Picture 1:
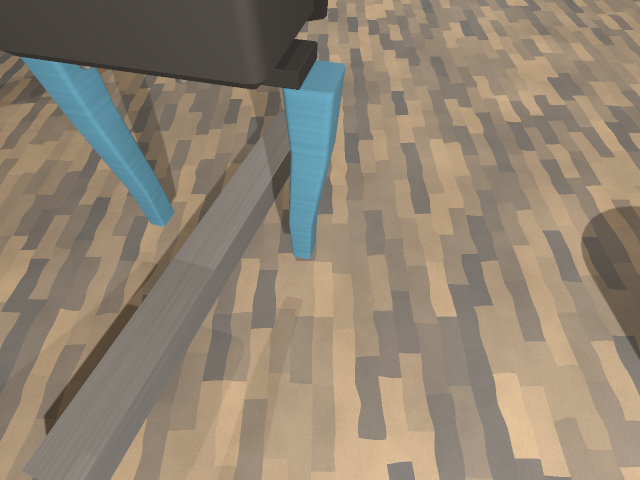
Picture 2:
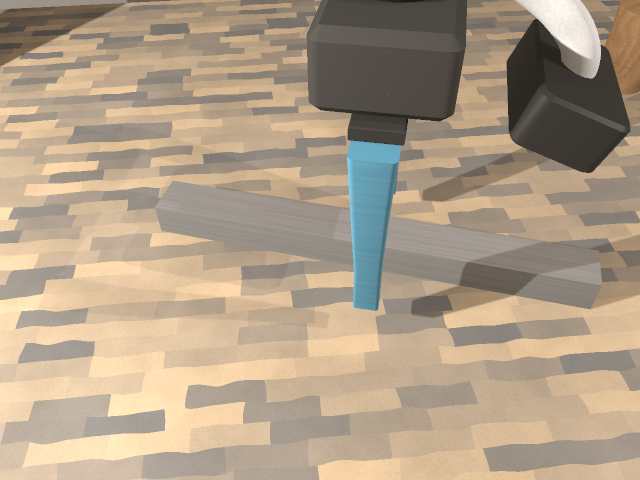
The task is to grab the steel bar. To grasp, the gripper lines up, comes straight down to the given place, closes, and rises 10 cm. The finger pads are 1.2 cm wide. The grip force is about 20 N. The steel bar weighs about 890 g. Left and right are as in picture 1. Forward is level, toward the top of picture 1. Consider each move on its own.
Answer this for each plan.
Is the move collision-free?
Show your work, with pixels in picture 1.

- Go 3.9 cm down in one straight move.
Path of the gripper's tip: (230, 232) to (243, 270)
Height above the table: 2.1 cm to -1.8 cm
After 2.2 cm, a finger hits the table at (174, 231).
Answer: No

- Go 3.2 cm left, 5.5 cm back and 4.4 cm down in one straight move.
Path of the gripper's tip: (230, 232) to (176, 359)
Height above the table: 2.1 cm to -2.3 cm
After 3.7 cm, a finger hits the table at (138, 266).
Answer: No
